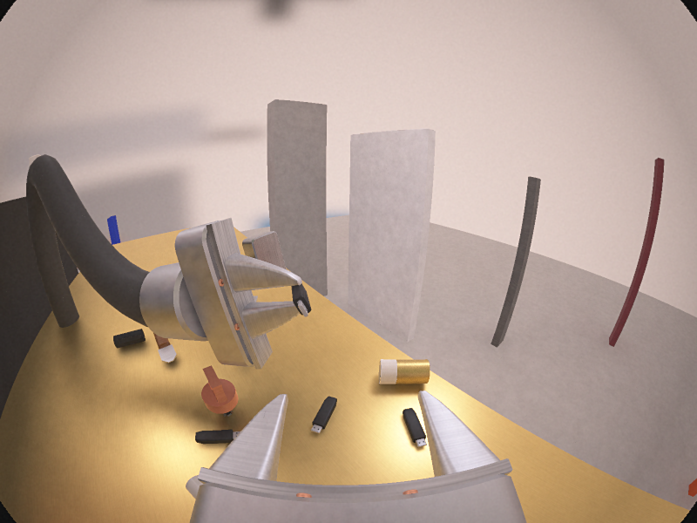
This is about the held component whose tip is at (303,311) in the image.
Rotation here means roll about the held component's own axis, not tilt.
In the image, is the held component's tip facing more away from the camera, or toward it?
toward
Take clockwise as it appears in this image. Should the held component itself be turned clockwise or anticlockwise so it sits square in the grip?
clockwise
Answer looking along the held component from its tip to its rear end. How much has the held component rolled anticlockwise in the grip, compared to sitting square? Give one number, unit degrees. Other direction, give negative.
16
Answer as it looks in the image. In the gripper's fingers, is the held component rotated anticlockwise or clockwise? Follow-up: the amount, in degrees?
anticlockwise, 16°
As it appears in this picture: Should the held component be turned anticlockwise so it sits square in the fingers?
no
